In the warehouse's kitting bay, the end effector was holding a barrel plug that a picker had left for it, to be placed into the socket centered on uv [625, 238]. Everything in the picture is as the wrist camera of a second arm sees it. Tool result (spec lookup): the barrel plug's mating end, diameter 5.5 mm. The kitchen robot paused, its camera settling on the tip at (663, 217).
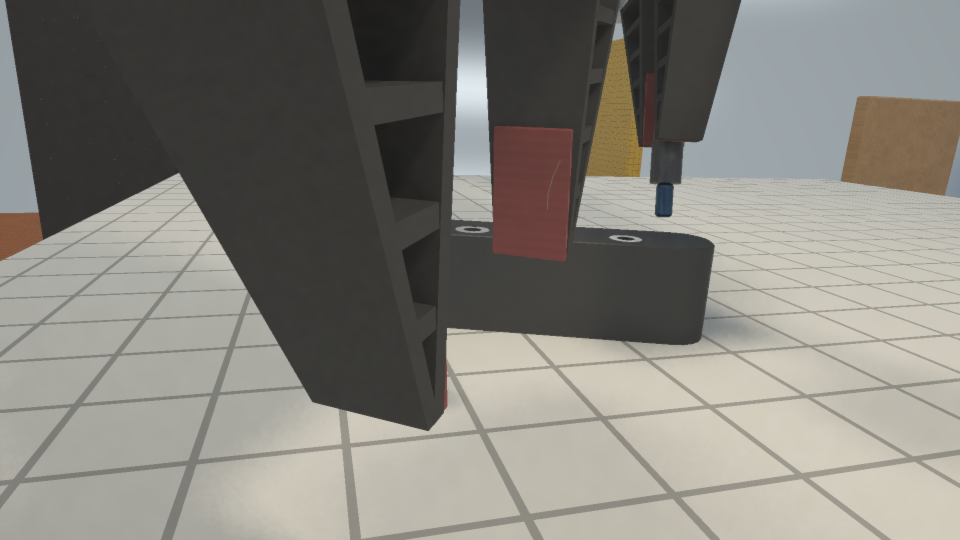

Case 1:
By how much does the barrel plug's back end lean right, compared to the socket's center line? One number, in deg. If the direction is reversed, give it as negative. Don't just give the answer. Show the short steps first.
Tip at (663, 217)
20 mm back along its center line: (666, 155)
If it were straight, that would be at (670, 155)
The difference has a component of 3.6 px left
At about 3.25 px/mm, that's 3.6 / 3.25 = 1.1 mm
Its back end leans asin(1.1 / 20) = 3° that way, so its tip points right
Answer: -3

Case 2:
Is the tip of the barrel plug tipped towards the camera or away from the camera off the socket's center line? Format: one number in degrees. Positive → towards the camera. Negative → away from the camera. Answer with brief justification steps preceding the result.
If it were straight, the barrel plug would be seen about 81° from end-on
It's seen about 92° from end-on
Its back end leans 92 - 81 = 11° away from the camera, so its tip points towards the camera
Answer: 11

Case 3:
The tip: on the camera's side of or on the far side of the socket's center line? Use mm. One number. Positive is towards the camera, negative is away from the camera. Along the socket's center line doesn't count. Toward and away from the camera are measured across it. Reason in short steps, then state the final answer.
Tip at (663, 217), socket at (625, 238)
Gap along the axis ≈ 7.4 mm
Pushed straight in, it lands at (660, 239)
Its miss has a component of 2.5 px away from the camera
Scale that way ≈ 0.57 px/mm
Offset = 2.5 / 0.57 = 4.4 mm
Answer: -4.4
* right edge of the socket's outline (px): (634, 239)
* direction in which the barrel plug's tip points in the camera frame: [-0.04, 1.00, 0.06]
